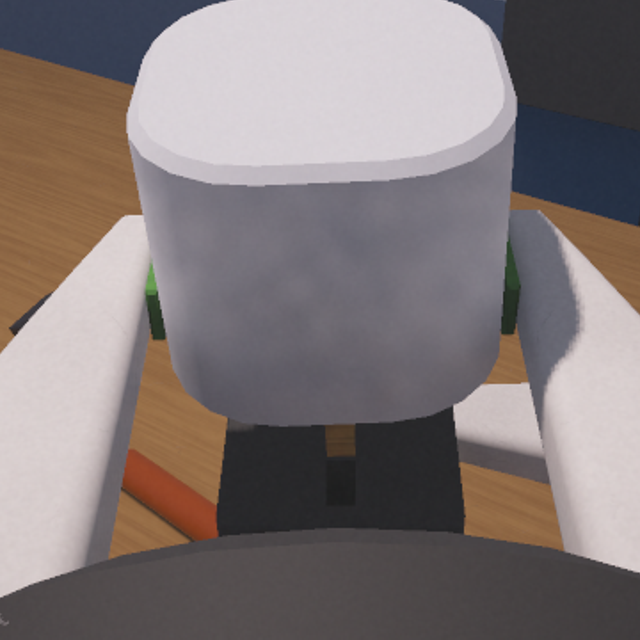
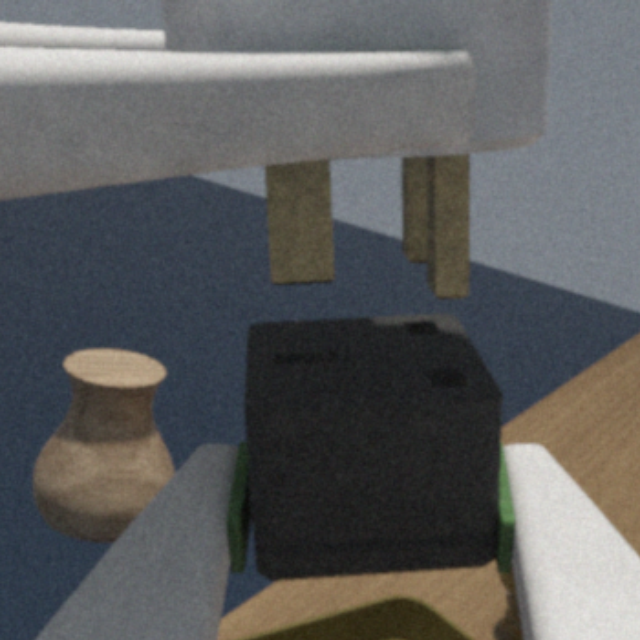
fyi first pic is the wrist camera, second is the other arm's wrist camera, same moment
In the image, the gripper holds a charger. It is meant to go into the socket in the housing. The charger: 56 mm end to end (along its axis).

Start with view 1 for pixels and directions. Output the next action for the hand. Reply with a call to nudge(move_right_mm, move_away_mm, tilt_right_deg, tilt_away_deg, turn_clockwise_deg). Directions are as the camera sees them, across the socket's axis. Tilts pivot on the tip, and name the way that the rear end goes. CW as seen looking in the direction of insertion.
nudge(0.0, 0.0, 2, 0, 1)
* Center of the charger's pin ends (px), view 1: (340, 398)
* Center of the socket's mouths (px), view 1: (340, 443)
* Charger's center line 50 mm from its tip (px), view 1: (323, 110)
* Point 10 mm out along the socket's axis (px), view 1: (340, 399)
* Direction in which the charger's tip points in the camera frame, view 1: [0.04, 0.80, 0.60]
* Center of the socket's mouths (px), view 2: (362, 354)
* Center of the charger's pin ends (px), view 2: (360, 279)
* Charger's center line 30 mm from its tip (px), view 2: (353, 30)
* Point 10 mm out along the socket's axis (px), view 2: (360, 281)
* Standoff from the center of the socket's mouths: 10 mm
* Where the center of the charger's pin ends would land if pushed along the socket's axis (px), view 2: (362, 354)
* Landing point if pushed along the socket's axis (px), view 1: (340, 444)
